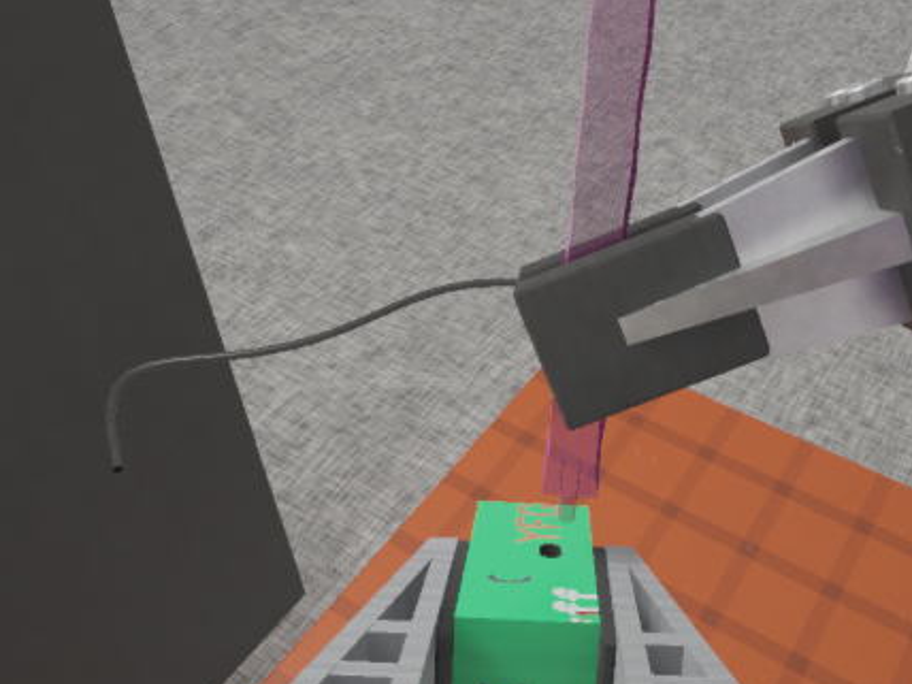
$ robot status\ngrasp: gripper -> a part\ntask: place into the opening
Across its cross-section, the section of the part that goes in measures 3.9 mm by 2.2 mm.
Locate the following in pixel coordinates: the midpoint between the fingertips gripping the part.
(541,344)

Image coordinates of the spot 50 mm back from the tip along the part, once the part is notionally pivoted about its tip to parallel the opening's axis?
(590,111)

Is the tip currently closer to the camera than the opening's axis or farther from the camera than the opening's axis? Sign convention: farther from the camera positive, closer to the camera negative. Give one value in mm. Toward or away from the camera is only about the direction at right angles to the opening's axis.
0.2

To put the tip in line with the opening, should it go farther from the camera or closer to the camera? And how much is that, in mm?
closer, 0.2 mm

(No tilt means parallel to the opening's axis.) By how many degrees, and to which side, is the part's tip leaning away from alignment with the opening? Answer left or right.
2.5 degrees, left

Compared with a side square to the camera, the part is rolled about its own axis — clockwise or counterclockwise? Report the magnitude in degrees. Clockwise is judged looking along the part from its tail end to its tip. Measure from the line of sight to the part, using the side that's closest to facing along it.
Can't tell exactly from this view: probably between 20.0° clockwise and 13.0° counterclockwise. A closer look or another angle would help.

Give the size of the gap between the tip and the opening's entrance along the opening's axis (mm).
4.7 mm

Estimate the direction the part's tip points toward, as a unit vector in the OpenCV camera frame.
[-0.10, 0.95, 0.31]

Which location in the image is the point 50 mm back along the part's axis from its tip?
(610,113)

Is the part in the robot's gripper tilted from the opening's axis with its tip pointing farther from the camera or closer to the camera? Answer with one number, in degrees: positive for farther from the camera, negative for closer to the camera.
6.0

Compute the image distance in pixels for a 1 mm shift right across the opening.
7.8

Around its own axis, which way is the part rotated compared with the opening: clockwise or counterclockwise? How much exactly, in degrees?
Can't tell exactly from this view: probably between 27.0° clockwise and 6.0° counterclockwise. A closer look or another angle would help.

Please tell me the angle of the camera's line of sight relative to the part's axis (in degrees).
62.7°

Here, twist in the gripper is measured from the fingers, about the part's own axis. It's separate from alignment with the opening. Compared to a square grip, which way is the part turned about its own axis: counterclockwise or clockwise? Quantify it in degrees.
Unclear from this view: somewhere between 23.0° clockwise and 10.0° counterclockwise. A closer look or another angle would help.

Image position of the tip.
(566,516)

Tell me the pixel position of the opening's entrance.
(550,550)

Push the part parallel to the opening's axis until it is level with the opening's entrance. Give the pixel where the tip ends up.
(563,550)
